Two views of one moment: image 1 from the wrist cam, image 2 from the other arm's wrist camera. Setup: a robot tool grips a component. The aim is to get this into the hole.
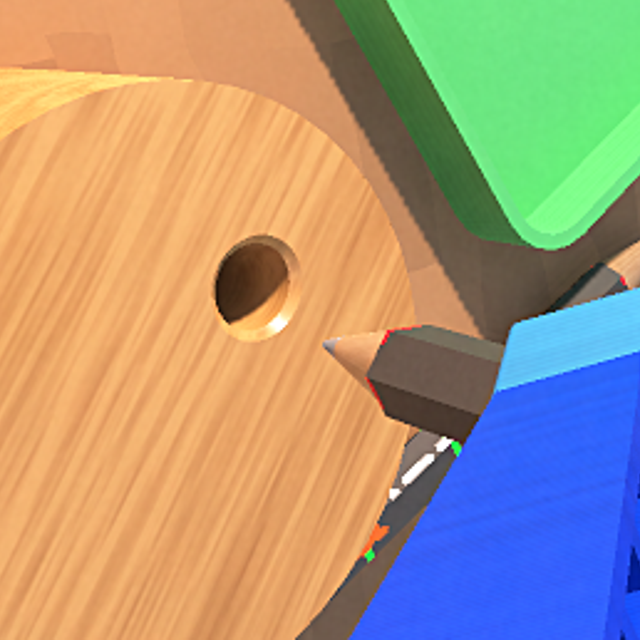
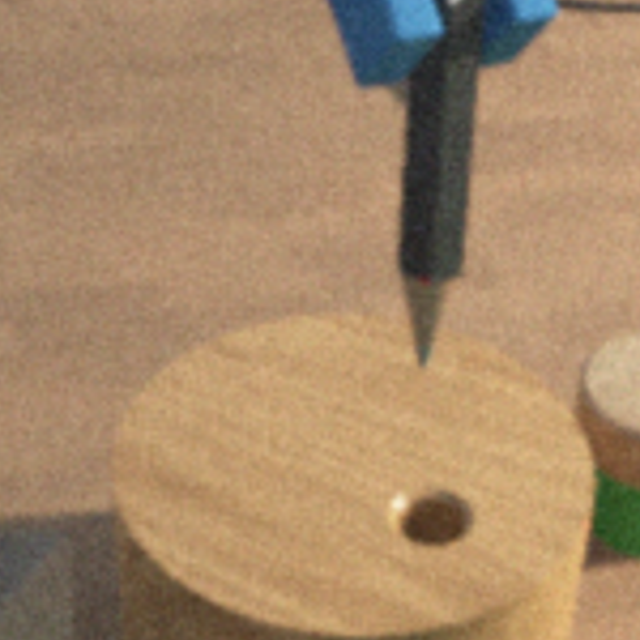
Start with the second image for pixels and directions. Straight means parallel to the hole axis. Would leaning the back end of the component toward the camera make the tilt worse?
No

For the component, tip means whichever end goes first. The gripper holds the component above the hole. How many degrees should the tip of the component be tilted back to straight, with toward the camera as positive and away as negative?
-4.4°

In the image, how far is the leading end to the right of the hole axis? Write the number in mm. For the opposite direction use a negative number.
-3.4

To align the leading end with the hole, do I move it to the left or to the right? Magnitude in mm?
3.4 mm right

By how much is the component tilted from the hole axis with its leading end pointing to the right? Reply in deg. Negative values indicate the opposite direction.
1.0

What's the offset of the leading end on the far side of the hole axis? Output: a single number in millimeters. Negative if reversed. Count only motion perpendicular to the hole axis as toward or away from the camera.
5.8

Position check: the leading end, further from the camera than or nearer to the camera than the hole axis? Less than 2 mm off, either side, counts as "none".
Further
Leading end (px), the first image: [326, 344]
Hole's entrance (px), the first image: [257, 287]
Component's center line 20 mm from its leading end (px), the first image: [423, 375]
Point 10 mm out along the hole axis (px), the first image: [302, 297]
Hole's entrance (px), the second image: [431, 516]
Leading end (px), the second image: [422, 367]
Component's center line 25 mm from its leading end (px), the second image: [433, 215]
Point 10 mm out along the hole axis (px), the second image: [436, 467]
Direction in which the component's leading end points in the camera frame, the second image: [-0.06, 0.81, 0.58]
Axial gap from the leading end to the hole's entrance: 24.0 mm
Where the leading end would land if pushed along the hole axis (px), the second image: [412, 488]
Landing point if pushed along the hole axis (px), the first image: [214, 316]
